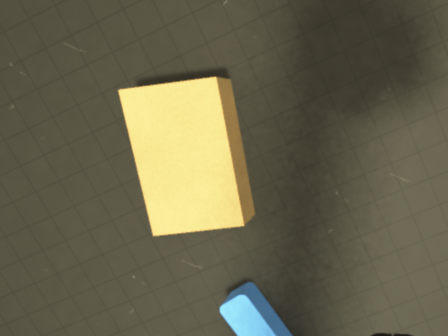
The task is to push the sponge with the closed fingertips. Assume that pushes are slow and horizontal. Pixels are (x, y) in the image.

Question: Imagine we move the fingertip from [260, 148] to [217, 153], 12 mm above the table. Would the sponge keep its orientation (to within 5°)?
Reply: Yes
